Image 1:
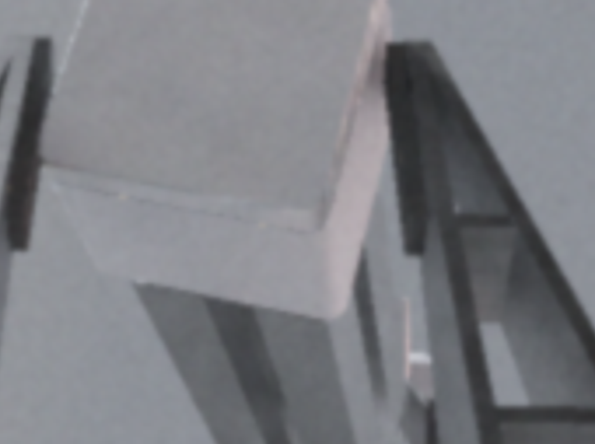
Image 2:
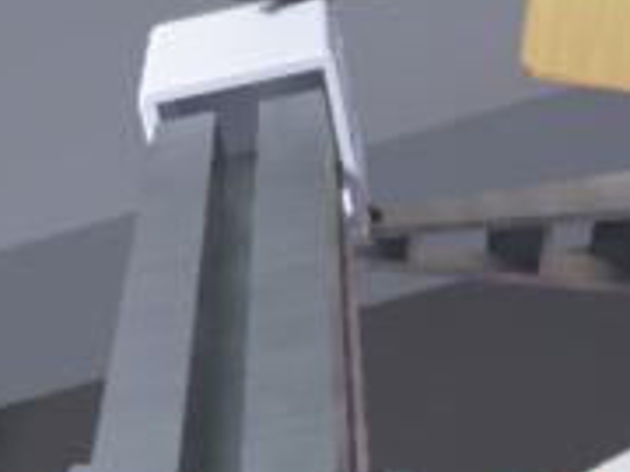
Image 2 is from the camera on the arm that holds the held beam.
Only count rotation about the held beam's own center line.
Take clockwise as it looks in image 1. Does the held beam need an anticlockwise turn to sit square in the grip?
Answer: Yes
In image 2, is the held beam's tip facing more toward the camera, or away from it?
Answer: Away
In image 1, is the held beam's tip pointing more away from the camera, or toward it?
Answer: Toward
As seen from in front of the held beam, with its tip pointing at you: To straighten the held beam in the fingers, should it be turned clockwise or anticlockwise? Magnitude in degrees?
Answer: 14° anticlockwise
